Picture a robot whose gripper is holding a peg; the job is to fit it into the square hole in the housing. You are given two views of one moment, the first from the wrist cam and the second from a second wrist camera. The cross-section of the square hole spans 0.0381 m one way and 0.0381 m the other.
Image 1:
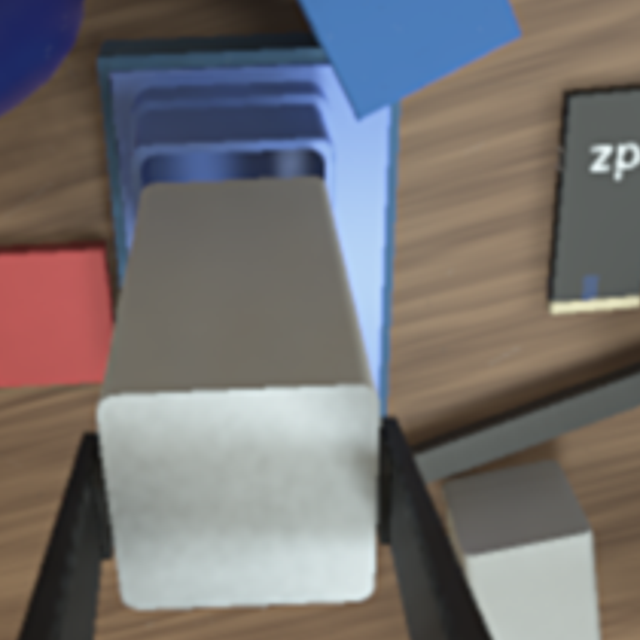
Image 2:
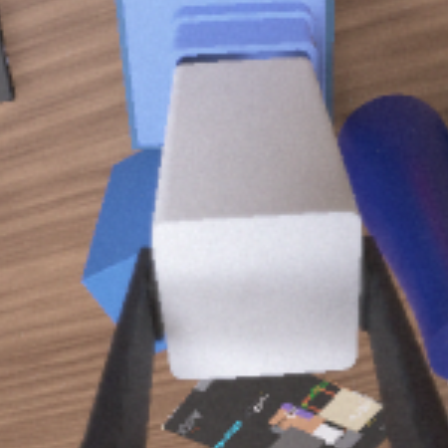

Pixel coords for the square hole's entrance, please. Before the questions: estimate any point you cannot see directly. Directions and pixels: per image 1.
(236, 238)
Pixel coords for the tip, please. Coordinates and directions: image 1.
(237, 266)
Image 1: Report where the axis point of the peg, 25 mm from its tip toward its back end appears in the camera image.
(239, 322)
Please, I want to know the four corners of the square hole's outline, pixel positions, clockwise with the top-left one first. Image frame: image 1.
(138, 155), (326, 147), (324, 315), (153, 322)
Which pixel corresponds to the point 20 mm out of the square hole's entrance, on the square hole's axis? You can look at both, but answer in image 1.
(238, 278)
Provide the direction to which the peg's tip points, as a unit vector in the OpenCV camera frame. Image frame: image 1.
[-0.01, -0.52, 0.86]
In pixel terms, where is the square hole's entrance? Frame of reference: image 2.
(246, 114)
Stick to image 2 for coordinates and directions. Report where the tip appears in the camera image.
(246, 123)
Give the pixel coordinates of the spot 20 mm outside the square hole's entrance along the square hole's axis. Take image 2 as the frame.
(247, 144)
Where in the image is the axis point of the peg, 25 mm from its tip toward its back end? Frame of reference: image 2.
(249, 165)
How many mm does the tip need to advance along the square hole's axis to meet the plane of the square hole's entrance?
10.5 mm
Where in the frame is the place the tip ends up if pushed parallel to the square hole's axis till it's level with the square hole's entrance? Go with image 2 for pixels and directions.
(245, 108)
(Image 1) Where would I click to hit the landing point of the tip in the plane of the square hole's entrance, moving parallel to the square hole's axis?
(236, 246)
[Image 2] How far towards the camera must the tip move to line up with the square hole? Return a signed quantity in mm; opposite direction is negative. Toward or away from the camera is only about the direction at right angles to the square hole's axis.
-1.8
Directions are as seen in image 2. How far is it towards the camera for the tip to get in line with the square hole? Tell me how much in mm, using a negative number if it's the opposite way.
-1.8
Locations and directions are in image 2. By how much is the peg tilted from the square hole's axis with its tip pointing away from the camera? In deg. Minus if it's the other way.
0
